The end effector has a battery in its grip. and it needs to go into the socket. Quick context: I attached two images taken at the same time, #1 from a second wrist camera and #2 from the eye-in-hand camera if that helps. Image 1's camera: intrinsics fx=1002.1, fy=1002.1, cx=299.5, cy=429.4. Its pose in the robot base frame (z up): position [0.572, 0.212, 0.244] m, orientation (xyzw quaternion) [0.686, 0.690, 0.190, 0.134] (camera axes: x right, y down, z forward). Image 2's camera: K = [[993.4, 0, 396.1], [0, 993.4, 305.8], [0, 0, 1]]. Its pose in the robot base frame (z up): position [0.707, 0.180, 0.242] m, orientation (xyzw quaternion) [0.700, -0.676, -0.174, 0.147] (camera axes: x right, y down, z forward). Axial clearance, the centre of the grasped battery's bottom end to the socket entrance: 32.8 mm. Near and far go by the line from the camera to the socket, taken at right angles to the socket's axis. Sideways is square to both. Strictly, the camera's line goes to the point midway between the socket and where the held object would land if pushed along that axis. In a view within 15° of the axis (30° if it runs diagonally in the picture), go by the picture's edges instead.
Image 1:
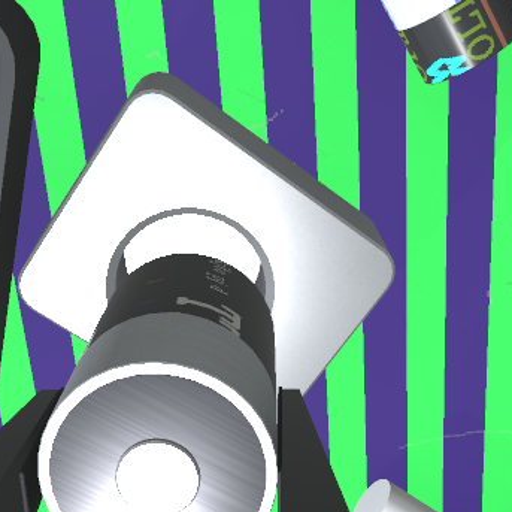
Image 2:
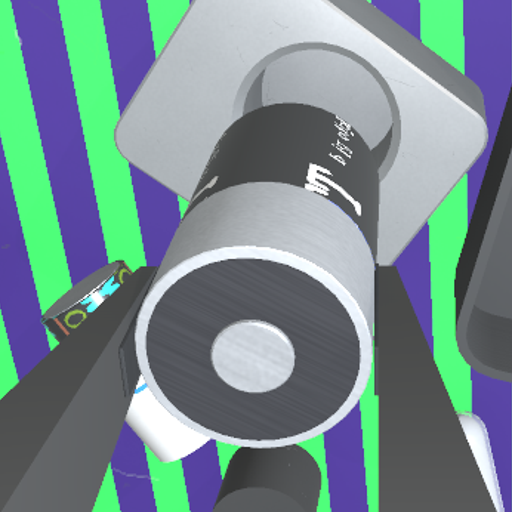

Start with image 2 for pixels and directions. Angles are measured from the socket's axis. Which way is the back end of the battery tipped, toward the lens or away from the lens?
Away from the lens
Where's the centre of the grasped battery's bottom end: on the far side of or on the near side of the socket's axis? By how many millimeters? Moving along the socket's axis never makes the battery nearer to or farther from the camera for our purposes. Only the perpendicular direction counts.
far side, 1.9 mm
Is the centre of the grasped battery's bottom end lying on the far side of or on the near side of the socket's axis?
far side
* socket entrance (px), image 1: (190, 291)
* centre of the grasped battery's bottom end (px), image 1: (189, 336)
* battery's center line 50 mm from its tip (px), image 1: (165, 442)
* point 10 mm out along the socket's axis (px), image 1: (189, 306)
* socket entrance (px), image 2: (316, 128)
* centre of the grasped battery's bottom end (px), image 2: (294, 185)
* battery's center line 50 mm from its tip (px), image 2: (262, 314)
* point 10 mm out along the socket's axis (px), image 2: (310, 141)
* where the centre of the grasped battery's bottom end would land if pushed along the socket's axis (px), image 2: (314, 136)
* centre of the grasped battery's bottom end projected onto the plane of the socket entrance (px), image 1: (192, 283)
